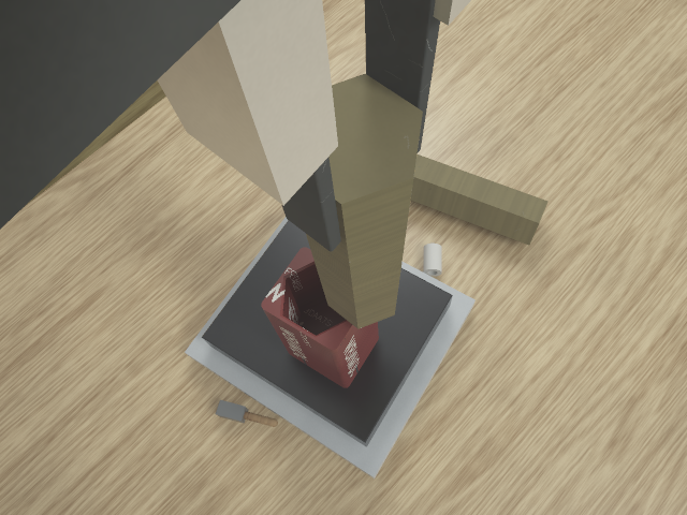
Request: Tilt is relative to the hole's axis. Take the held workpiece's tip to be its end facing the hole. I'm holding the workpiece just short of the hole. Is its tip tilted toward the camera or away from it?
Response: Away from the camera.
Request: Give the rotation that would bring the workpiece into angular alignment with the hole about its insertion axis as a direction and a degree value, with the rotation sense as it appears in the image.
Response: anticlockwise 7.4 deg
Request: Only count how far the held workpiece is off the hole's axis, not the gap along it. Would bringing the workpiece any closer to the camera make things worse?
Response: Yes
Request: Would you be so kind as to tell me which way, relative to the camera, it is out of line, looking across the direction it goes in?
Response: Toward the camera
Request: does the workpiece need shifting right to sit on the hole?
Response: no
